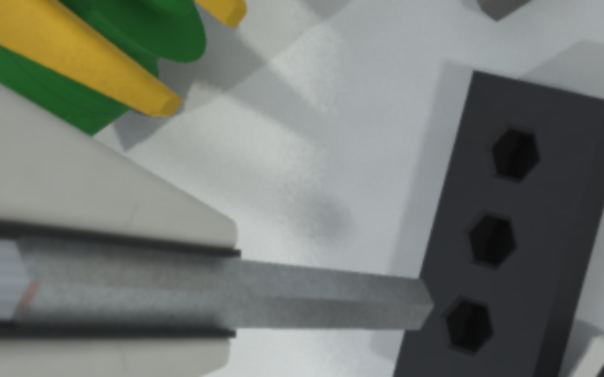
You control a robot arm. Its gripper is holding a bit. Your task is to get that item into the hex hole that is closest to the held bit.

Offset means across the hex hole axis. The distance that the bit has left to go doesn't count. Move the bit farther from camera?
Yes
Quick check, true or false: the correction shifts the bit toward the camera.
False
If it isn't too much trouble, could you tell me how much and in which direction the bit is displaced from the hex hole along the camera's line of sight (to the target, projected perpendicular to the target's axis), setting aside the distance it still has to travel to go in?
3 mm toward the camera
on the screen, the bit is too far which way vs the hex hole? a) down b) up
b
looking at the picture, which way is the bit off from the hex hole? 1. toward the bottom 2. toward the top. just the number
2
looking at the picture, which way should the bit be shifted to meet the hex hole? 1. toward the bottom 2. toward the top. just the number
1
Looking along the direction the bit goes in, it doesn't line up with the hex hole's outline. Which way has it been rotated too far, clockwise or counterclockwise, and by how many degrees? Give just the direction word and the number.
counterclockwise 12
